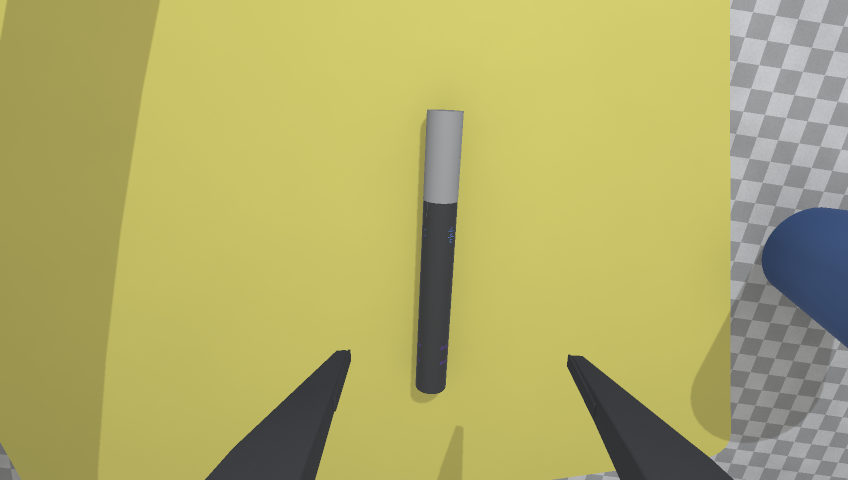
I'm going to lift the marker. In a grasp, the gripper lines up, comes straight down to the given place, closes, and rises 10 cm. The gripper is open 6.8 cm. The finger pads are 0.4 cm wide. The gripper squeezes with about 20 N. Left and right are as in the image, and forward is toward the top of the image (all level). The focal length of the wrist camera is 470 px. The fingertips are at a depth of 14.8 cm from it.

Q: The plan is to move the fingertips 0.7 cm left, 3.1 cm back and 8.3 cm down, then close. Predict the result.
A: It's held firmly, and lifts cleanly.

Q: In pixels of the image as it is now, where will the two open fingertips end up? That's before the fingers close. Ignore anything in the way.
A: [367, 321] and [502, 324]
